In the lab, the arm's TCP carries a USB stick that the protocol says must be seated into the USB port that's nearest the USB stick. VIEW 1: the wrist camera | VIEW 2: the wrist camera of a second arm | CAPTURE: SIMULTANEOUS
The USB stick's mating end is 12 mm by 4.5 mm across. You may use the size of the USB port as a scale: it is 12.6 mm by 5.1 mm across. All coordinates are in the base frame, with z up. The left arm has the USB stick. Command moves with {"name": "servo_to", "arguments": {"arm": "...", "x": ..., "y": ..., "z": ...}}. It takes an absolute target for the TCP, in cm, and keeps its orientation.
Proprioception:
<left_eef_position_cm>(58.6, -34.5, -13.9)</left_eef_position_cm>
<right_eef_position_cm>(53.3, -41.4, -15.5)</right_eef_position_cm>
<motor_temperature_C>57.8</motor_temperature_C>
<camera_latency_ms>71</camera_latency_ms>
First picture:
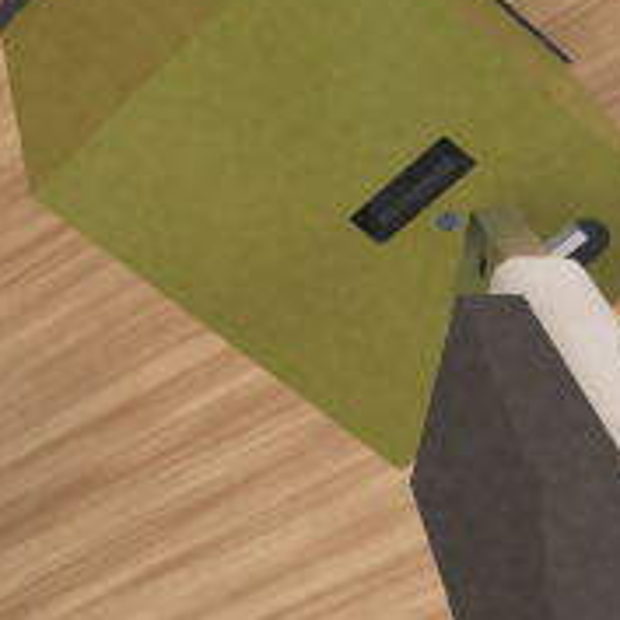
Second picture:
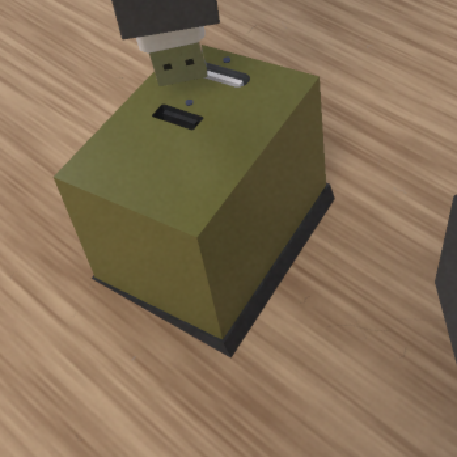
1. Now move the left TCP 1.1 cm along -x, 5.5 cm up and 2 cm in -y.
{"name": "servo_to", "arguments": {"arm": "left", "x": 57.5, "y": -36.5, "z": -8.4}}
